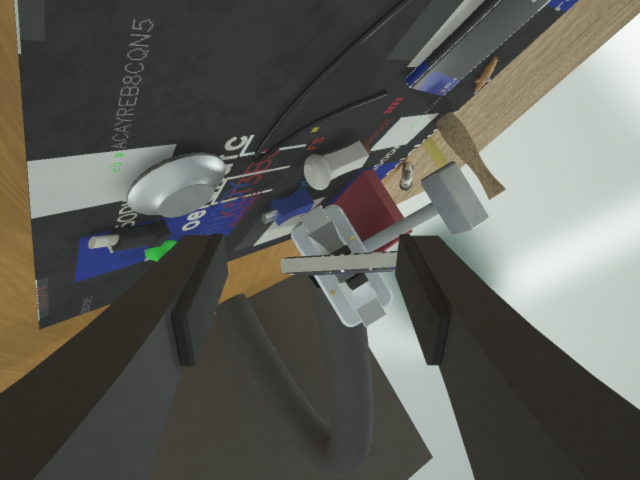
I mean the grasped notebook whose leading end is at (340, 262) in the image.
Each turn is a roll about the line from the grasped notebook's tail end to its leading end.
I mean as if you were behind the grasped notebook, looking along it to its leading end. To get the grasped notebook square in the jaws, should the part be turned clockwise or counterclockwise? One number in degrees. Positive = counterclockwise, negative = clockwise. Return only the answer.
-28
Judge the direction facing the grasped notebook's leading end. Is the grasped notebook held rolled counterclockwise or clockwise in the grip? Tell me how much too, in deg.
Clockwise, 28 degrees
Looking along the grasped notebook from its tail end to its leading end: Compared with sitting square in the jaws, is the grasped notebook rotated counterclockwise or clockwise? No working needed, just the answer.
Counterclockwise
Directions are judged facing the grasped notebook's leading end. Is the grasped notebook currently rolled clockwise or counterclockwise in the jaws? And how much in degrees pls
Clockwise, 28 degrees
